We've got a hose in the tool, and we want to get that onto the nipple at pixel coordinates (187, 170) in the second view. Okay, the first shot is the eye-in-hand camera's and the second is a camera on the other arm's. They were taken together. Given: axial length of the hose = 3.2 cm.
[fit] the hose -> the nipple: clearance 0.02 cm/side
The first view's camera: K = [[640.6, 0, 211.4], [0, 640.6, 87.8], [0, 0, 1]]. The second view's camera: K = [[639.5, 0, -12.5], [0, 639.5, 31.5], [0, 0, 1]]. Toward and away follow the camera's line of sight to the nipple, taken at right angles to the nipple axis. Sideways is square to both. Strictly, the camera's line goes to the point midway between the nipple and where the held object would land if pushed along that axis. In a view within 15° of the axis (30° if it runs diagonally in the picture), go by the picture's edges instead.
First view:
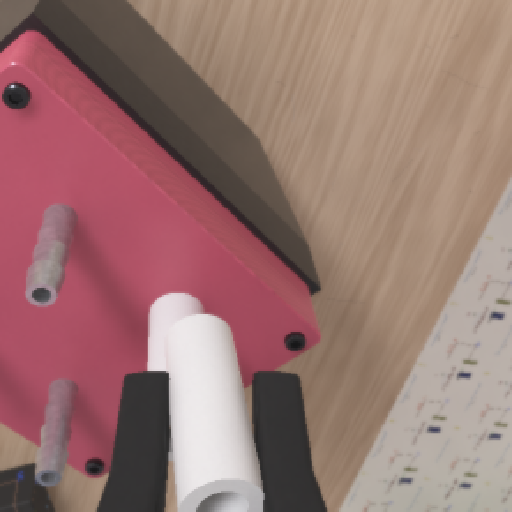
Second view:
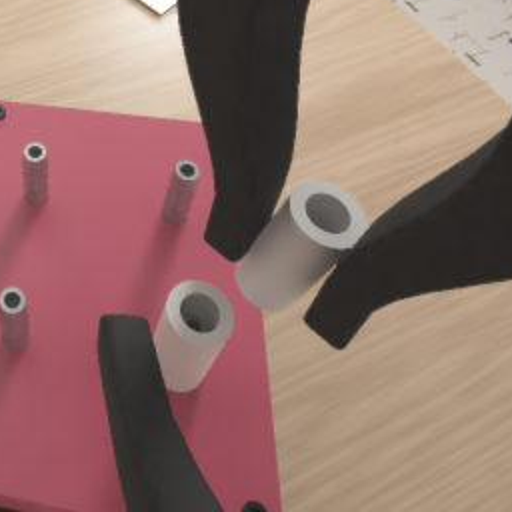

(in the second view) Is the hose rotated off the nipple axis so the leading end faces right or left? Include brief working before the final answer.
Leading end at [265, 281]
30 mm back along its center line: [324, 217]
If it were straight, that would be at [309, 214]
The difference has a component of 15.4 px right
At about 6.64 px/mm, that's 15.4 / 6.64 = 2.3 mm
Its back end leans asin(2.3 / 30) = 4° that way, so its leading end points left
Final answer: left
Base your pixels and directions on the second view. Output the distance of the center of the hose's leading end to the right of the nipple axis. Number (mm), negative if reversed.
23.7
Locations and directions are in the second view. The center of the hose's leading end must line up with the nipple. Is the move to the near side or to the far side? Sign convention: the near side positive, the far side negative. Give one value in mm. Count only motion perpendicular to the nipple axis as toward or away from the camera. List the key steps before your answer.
The second view: leading end at [265, 281], nipple at [187, 170]
The first view: leading end at [198, 339], nipple at [41, 295]
Let g be the gap along the axis, d the offset away from the second view's camera, and s the offset to the right in the second view
s ≈ 23.7 mm
In the second view it looks -16.4 mm out along the axis: 0.54 g + 0.83 d - 0.11 s = -16.4
In the first view it looks 2.9 mm out along the axis: 0.71 g - 0.59 d - 0.39 s = 2.9
Solving: g = 2.1 mm, d = -18.0 mm
Final answer: -18.0
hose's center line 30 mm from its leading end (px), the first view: [220, 498]
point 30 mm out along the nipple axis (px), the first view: [2, 455]
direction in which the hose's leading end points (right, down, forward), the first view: [-0.13, -0.40, 0.91]
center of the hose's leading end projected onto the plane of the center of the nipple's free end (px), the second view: [263, 285]
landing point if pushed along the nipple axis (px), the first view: [197, 329]
